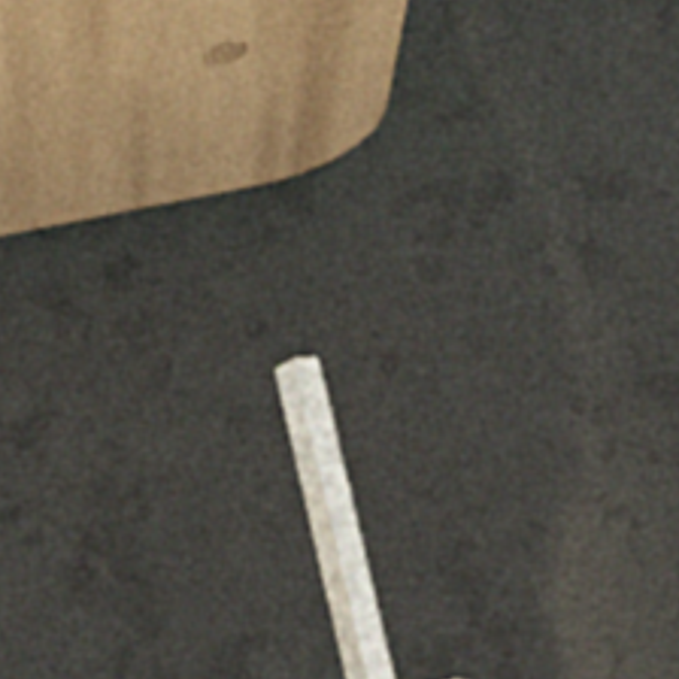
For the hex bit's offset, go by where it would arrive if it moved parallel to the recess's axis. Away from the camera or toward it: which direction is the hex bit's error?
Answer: Away from the camera.
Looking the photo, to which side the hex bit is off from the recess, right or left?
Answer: Left
